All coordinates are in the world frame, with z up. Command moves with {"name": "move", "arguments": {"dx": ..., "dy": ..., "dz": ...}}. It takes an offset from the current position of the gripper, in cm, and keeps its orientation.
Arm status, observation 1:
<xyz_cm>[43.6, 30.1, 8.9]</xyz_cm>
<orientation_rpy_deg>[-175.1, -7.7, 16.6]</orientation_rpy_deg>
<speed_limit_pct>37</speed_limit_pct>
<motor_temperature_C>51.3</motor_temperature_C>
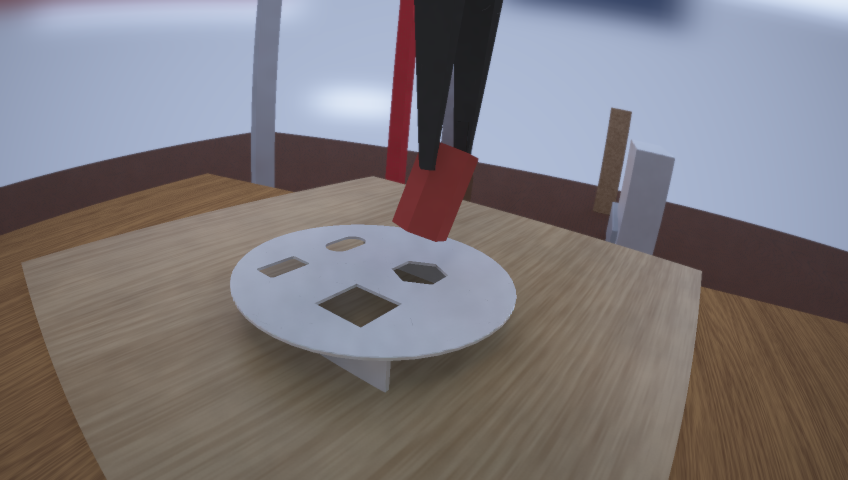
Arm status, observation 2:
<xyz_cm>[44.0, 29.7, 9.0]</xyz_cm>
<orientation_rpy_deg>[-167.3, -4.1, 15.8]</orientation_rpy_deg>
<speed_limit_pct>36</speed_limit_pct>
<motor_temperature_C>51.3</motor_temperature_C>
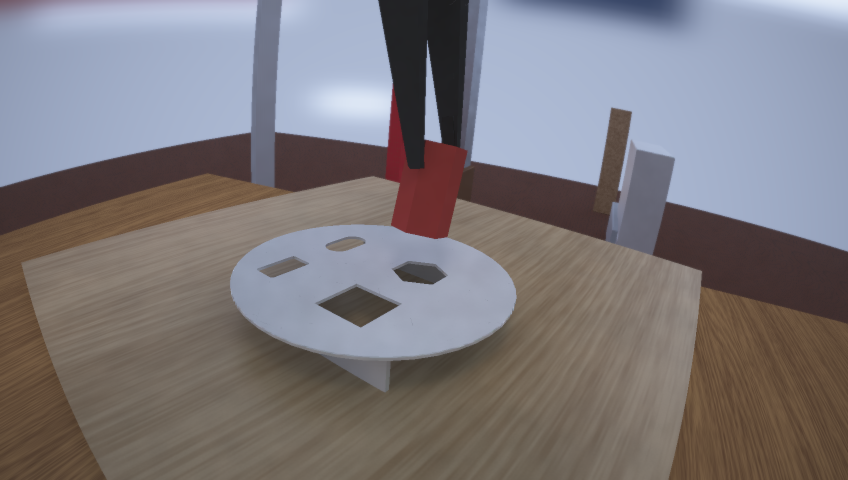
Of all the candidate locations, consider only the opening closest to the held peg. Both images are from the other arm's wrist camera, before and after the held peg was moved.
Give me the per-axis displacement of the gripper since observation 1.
[0.4, -0.4, 0.1]
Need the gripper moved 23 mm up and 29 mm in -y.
{"name": "move", "arguments": {"dx": 0.0, "dy": -2.9, "dz": 2.3}}
